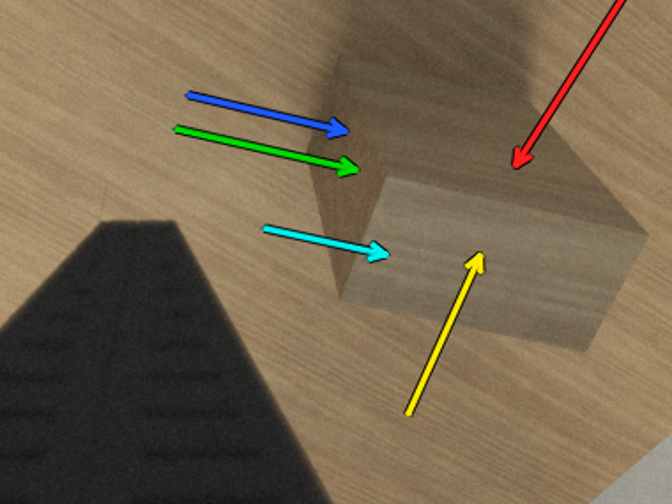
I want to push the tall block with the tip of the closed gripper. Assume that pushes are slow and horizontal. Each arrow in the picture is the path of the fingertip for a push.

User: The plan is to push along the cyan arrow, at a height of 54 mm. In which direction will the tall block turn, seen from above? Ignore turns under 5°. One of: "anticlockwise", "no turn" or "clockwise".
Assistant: anticlockwise

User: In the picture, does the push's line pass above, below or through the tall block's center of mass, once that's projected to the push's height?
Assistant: Below it

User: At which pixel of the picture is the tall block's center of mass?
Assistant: (448, 187)

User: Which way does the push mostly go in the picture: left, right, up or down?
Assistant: right

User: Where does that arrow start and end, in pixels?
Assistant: From (265, 228) to (385, 254)
